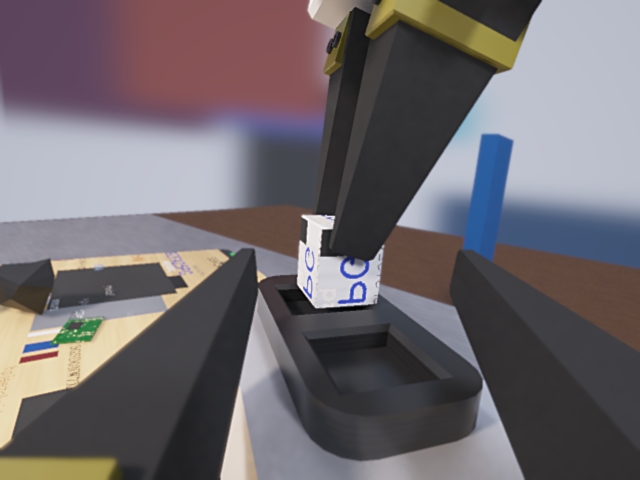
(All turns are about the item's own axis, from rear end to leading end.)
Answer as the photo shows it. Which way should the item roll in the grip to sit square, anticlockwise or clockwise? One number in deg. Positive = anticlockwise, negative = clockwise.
-5
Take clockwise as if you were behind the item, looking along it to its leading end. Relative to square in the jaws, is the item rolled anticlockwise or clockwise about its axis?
Anticlockwise
